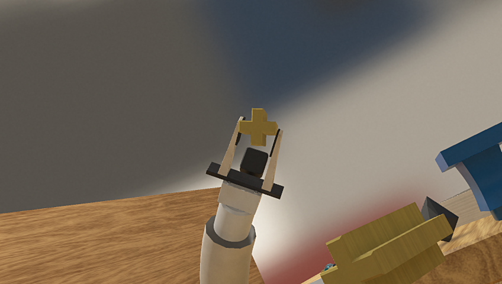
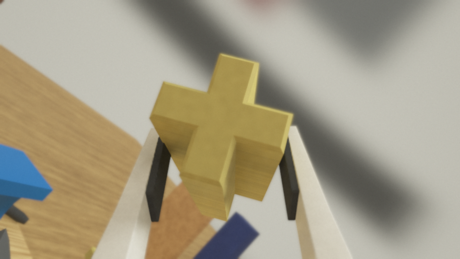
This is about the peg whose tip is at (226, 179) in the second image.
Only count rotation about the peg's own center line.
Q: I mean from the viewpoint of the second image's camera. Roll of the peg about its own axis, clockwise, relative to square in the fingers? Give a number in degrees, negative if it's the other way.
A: 16.5
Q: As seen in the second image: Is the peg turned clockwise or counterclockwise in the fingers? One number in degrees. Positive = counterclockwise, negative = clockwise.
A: -16.5
